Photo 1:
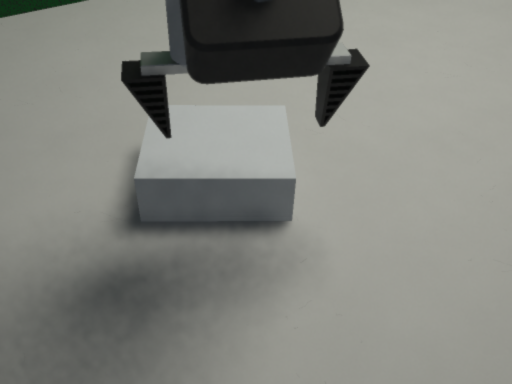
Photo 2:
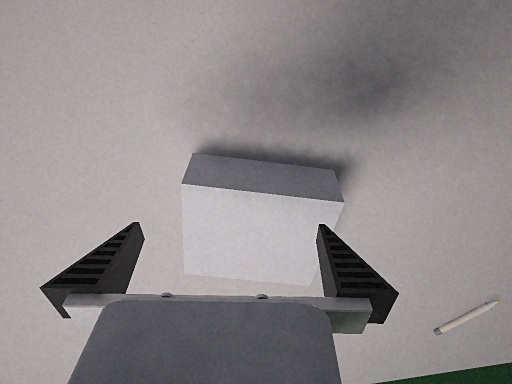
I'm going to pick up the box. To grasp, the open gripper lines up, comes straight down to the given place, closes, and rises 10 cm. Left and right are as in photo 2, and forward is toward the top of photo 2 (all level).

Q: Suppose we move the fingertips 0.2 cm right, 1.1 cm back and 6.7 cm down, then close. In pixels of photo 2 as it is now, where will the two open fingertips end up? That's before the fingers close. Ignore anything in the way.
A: (178, 174) and (304, 175)

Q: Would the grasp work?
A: No
